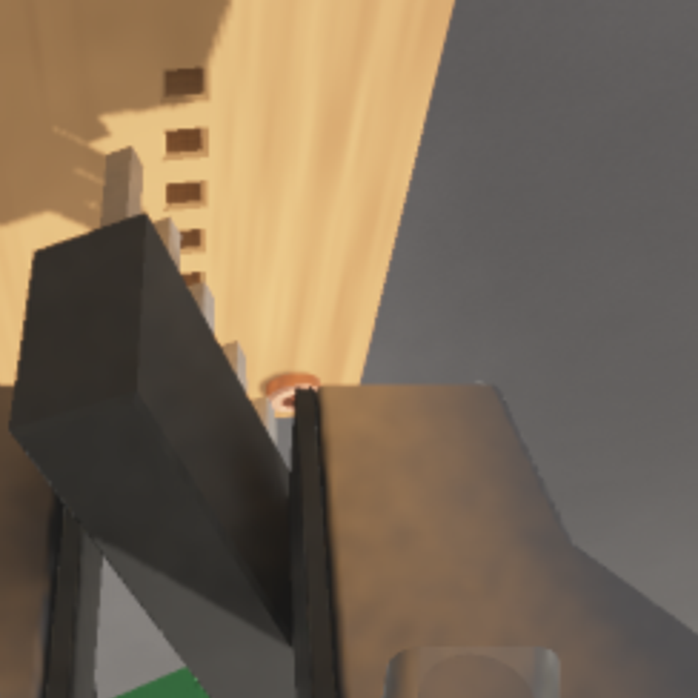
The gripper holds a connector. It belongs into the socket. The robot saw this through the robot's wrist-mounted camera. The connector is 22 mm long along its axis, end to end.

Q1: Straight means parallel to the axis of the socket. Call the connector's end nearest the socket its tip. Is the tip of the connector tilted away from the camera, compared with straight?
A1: Yes
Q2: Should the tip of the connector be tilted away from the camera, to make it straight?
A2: No
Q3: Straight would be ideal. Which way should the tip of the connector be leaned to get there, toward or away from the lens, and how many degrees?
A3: Toward the lens, 19°
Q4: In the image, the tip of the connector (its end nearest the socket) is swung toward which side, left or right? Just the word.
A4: right
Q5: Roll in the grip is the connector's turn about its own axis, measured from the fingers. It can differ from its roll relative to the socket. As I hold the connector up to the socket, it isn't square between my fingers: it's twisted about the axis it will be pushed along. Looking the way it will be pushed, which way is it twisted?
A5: Counterclockwise
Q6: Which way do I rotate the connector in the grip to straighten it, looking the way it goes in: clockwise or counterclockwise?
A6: clockwise
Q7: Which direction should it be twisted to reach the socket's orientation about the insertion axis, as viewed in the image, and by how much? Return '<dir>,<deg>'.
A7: clockwise,23
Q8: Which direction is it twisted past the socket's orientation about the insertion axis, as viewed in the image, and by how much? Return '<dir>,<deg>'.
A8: counterclockwise,23
